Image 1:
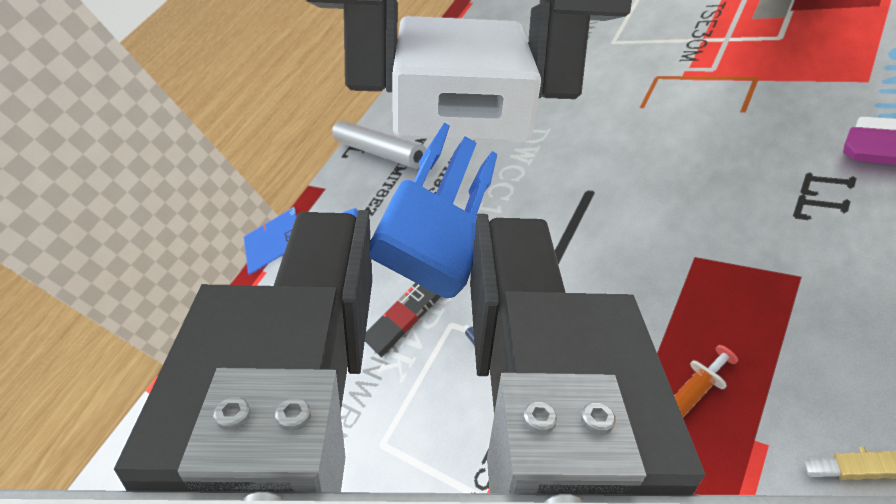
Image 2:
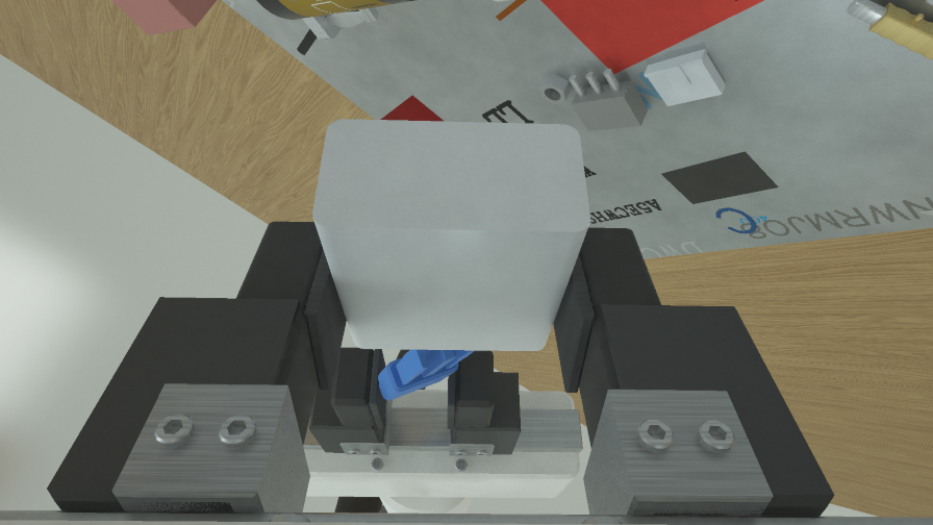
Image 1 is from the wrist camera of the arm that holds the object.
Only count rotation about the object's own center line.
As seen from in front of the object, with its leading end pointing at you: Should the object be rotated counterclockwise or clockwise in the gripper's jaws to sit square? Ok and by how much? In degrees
23° clockwise

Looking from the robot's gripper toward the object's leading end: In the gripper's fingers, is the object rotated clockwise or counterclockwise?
Clockwise

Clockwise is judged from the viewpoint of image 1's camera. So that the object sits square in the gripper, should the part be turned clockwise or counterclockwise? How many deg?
23° counterclockwise
